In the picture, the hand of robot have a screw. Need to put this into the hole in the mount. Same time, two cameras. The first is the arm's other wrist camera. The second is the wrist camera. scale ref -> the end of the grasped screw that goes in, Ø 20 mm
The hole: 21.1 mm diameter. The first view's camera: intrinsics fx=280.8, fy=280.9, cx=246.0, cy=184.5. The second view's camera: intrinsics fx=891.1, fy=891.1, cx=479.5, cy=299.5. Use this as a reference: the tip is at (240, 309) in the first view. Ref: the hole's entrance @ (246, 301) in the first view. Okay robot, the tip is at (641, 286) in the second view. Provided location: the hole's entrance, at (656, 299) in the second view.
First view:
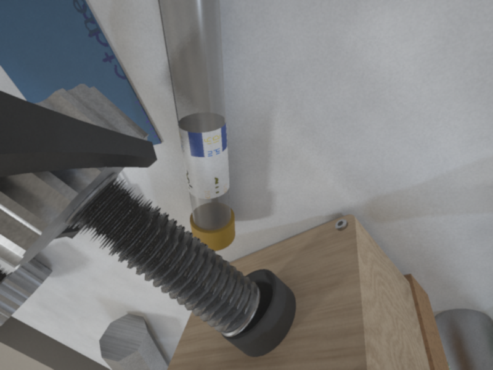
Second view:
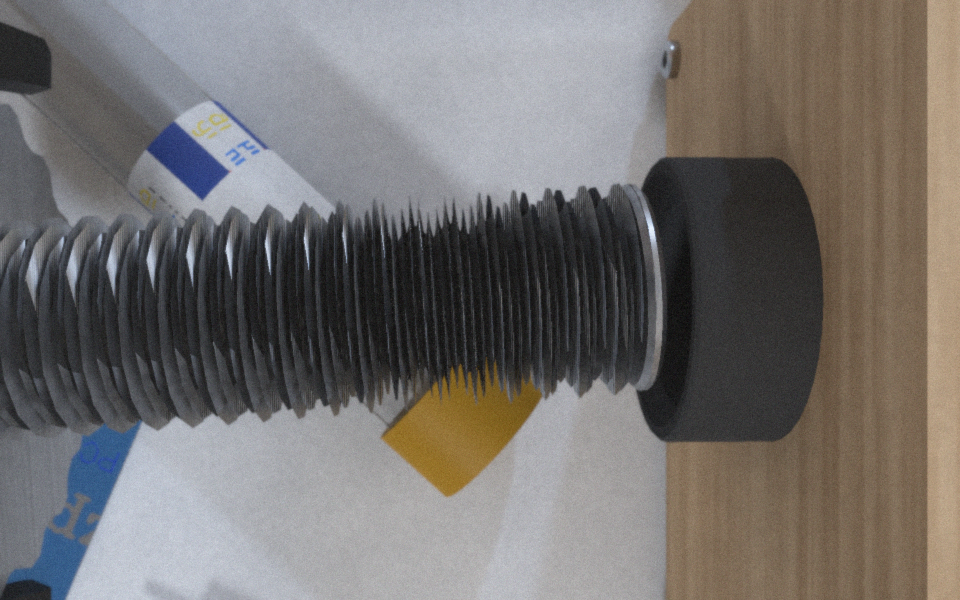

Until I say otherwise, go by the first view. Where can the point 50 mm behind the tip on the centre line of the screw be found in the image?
(120, 218)

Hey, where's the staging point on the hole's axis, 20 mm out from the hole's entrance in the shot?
(208, 268)

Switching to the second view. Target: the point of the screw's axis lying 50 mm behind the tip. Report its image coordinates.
(97, 324)

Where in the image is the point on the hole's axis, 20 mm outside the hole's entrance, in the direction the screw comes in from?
(454, 299)

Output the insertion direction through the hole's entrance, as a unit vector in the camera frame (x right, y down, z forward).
[1.00, 0.00, 0.05]

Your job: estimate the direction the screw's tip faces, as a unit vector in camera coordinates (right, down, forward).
[1.00, -0.07, 0.05]

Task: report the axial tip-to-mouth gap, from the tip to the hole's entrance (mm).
2.6 mm

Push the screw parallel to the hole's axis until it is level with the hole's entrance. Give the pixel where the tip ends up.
(669, 286)

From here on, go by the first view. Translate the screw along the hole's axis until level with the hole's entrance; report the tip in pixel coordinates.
(245, 313)

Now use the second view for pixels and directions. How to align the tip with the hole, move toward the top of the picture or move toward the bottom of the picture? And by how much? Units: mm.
Down, 1.2 mm

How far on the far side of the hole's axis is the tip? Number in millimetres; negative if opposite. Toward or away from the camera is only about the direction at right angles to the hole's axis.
-4.8

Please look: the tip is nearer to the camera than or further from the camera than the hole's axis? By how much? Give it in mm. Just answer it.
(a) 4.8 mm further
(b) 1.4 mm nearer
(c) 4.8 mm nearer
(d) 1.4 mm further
c

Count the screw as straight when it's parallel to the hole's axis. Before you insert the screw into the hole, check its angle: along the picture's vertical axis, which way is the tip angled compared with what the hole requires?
Up

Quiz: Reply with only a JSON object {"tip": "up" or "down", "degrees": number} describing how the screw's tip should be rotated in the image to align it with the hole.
{"tip": "down", "degrees": 4}

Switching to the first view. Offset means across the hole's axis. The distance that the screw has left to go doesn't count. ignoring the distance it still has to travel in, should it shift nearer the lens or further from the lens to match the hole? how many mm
further from the lens, 3.8 mm
